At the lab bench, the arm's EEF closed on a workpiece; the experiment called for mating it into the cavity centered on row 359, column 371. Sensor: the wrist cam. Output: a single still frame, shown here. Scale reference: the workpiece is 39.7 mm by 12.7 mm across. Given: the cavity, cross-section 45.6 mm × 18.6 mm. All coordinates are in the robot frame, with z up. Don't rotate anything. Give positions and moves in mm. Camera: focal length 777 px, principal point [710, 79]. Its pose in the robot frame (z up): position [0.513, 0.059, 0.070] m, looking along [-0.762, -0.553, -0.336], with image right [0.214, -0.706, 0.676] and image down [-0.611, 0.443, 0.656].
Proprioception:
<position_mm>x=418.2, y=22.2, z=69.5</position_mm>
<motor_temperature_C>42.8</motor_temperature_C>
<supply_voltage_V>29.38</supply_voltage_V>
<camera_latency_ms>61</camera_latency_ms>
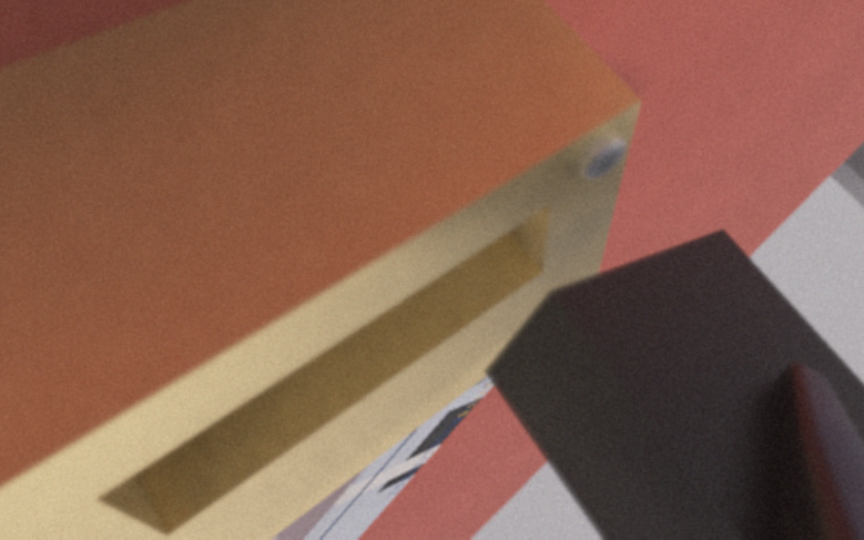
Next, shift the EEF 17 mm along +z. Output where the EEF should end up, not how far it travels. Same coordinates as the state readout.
x=418.2, y=22.2, z=86.5

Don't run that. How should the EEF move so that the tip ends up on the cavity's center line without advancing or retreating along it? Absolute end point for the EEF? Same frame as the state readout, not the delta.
x=420.5, y=49.4, z=69.5
